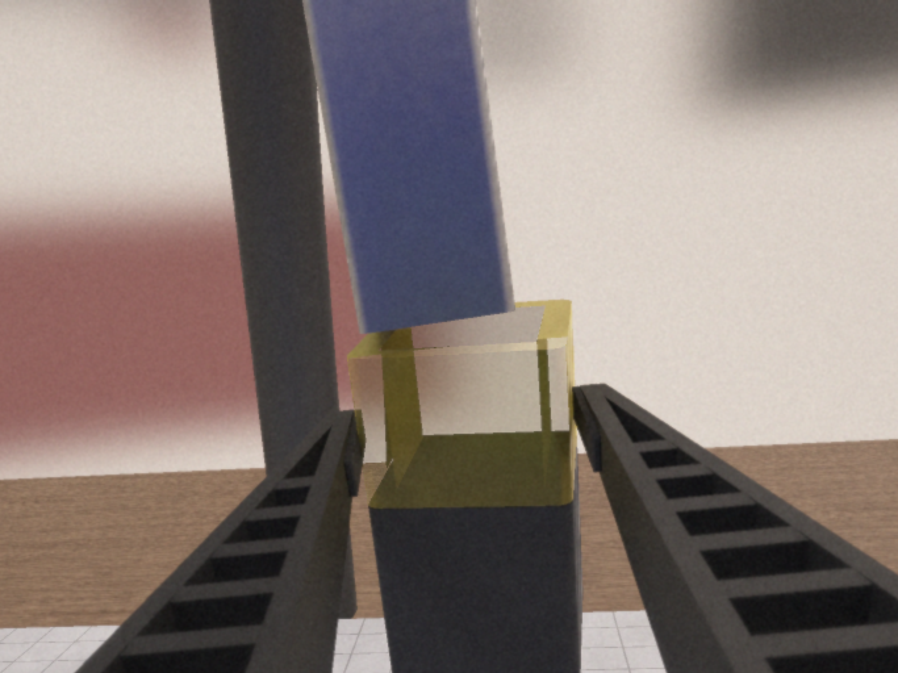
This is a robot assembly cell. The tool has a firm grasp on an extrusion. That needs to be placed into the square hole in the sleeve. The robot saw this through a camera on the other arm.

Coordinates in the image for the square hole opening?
(467, 326)

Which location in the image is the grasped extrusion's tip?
(440, 316)

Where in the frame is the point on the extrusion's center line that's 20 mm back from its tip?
(417, 163)

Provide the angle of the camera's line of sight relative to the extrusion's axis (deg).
86

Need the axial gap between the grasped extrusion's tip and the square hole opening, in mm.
2

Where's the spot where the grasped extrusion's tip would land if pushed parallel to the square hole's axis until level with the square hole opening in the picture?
(442, 332)

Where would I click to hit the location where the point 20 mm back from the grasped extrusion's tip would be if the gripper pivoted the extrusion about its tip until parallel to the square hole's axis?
(425, 161)

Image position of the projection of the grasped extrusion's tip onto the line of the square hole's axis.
(465, 311)

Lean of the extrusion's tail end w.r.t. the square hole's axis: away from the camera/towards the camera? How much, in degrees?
9° away

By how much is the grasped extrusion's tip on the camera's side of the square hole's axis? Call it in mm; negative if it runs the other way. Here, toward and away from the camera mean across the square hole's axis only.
+2

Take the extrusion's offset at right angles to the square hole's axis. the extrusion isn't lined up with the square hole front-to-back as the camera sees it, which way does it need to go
back, away from the camera

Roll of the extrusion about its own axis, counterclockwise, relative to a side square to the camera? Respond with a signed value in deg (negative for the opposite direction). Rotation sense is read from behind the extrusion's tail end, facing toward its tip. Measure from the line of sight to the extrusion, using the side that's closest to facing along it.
-4

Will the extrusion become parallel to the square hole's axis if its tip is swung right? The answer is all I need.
No

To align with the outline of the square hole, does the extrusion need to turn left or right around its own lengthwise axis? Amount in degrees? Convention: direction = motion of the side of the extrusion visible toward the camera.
8° left
